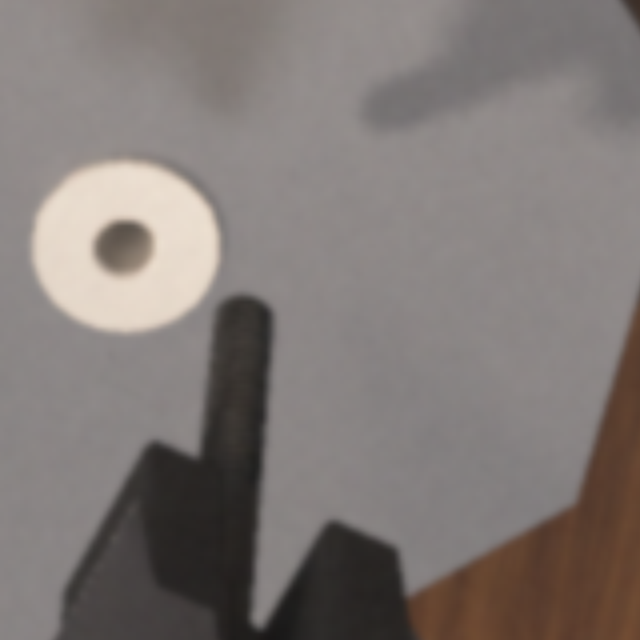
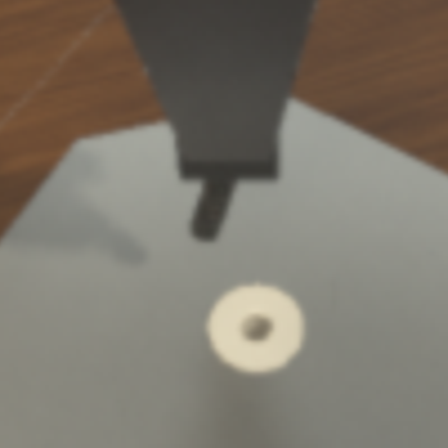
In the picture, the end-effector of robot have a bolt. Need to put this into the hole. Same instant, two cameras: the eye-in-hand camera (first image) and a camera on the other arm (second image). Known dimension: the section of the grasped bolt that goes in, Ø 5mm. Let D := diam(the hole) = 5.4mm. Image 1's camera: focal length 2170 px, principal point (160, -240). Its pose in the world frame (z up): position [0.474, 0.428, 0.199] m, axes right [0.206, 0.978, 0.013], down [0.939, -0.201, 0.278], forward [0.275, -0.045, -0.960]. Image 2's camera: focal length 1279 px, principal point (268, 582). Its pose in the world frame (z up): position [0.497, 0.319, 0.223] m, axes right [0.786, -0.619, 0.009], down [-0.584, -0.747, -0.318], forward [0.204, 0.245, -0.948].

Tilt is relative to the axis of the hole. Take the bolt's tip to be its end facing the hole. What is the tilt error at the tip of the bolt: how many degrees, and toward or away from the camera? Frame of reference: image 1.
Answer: 11° toward the camera
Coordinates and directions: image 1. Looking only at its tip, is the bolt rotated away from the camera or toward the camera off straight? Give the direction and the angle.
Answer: Toward the camera, 11°
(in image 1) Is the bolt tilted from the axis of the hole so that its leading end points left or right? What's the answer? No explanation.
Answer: Right
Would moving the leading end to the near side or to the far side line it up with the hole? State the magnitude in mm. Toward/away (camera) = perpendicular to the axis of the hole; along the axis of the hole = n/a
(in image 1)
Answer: Far side, 4.2 mm
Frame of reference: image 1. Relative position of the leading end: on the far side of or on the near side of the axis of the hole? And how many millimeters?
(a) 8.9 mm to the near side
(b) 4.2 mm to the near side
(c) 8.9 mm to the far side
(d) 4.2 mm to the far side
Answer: b
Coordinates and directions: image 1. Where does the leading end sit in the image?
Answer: (244, 316)
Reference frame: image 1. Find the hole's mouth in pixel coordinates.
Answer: (126, 248)
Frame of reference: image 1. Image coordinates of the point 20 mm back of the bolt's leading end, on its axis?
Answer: (226, 509)
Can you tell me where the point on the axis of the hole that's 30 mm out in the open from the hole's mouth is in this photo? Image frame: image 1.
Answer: (125, 446)
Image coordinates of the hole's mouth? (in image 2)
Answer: (256, 326)
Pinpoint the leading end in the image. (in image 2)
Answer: (204, 230)
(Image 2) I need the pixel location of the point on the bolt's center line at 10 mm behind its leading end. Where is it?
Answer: (216, 194)
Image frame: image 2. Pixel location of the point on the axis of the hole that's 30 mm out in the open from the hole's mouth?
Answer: (256, 226)
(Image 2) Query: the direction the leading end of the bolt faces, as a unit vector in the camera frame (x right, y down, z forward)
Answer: [-0.23, 0.30, 0.93]
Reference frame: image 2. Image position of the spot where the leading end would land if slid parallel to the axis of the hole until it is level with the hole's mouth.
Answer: (208, 294)
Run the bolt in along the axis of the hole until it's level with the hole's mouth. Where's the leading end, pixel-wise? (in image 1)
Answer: (233, 200)
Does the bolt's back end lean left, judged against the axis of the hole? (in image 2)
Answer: No
